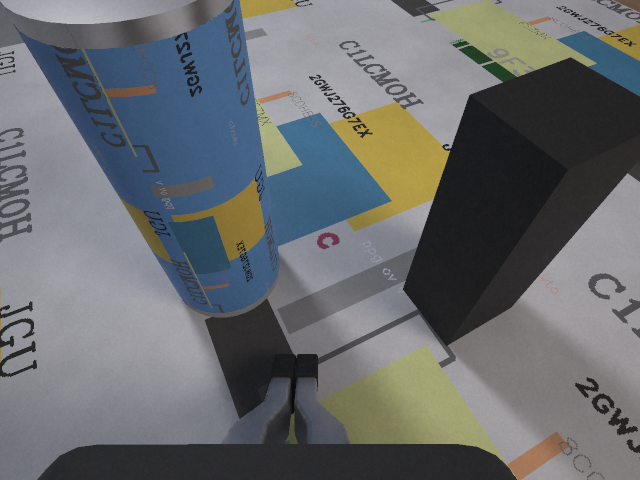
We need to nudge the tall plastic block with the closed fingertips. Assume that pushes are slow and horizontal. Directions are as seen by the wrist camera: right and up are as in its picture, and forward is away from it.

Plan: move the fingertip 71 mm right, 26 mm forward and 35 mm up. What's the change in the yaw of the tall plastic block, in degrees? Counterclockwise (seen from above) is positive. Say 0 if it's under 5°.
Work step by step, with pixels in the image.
The push goes from (296, 372) to (448, 279).
In the image, it goes mostly right.
The center of mass is at (496, 230). Projected to the push's height, it's at (461, 289).
The push's line passes above the center of mass.
Pushing right, above the center of mass, turns it clockwise.
Answer: -20
